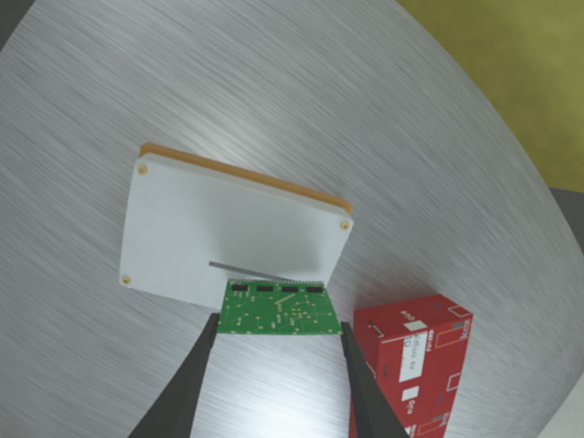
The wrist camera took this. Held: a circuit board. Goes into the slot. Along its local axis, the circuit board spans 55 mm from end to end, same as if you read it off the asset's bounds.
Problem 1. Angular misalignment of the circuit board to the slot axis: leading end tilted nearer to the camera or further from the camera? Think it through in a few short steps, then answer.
If it were straight, the circuit board would be seen about 33° from end-on
It's seen about 25° from end-on
Its tail end leans 33 - 25 = 8° nearer to the camera, so its leading end points further from the camera
Answer: Further
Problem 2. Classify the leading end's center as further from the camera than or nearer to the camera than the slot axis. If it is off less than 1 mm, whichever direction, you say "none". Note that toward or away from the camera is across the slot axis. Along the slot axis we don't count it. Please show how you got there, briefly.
Leading end at [275, 281], slot at [257, 274]
Gap along the axis ≈ 2.3 mm
Pushed straight in, it lands at [275, 279]
Its miss has a component of 7.5 px further from the camera
Scale that way ≈ 1.42 px/mm
Offset = 7.5 / 1.42 = 5.3 mm
Answer: Further
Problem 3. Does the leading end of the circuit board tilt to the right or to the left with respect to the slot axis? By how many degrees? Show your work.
Leading end at [275, 281]
50 mm back along its center line: [280, 327]
If it were straight, that would be at [287, 337]
The difference has a component of 5.6 px to the left
At about 2.14 px/mm, that's 5.6 / 2.14 = 2.6 mm
Its tail end leans asin(2.6 / 50) = 3° that way, so its leading end points to the right
Answer: 3° right
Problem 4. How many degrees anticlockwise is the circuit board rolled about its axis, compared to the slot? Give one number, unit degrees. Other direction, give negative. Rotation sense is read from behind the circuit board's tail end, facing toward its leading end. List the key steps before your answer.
Across its leading end, its midline runs from [229, 279] to [321, 282]
Matched to the slot, that would run from [230, 269] to [318, 292]
So it's rolled about 15° anticlockwise
Answer: 15
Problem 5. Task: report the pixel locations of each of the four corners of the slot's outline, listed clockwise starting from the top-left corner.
[209, 260], [303, 282], [302, 286], [208, 265]
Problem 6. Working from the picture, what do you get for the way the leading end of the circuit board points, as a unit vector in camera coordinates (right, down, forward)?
[-0.15, -0.29, 0.95]
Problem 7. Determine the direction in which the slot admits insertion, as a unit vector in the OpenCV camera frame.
[-0.21, -0.40, 0.89]
